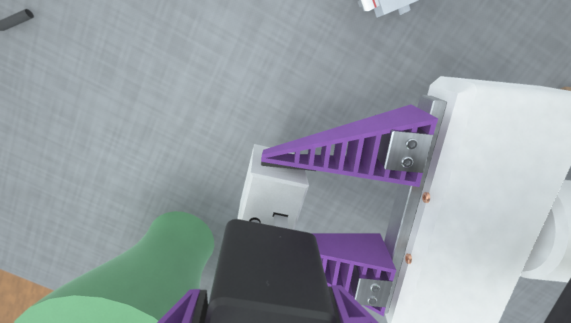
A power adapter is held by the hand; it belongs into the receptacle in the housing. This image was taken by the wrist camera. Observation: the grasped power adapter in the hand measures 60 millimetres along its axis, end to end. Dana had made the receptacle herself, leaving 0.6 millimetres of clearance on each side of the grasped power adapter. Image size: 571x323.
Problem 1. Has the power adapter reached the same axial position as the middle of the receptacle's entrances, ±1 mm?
Yes
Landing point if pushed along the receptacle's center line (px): (266,225)
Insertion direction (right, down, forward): [-0.06, -0.38, 0.92]
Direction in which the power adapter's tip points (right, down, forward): [-0.06, -0.38, 0.92]
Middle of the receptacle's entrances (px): (266,224)
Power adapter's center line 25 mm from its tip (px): (267,261)
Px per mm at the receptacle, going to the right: 2.1
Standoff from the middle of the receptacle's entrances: 0 mm
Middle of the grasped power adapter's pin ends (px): (266,225)
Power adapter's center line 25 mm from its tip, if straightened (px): (266,261)
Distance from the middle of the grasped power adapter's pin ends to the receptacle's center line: 0 mm
